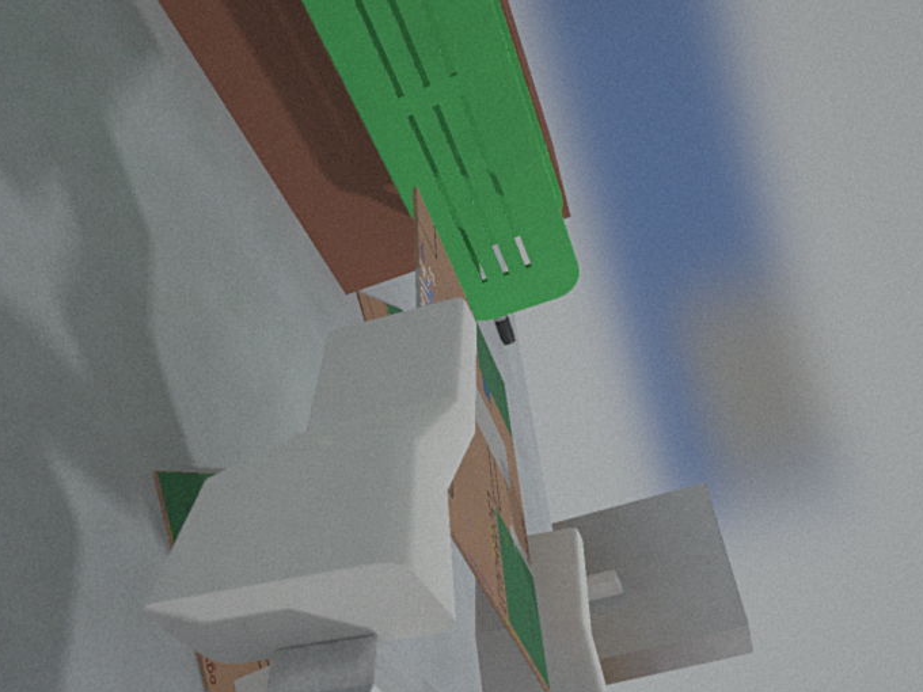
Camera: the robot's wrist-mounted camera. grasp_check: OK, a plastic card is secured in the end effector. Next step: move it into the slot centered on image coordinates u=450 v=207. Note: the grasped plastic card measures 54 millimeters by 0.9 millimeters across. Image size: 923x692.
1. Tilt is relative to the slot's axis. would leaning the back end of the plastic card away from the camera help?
yes

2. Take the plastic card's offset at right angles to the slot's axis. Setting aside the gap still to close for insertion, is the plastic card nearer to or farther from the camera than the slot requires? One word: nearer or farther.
nearer
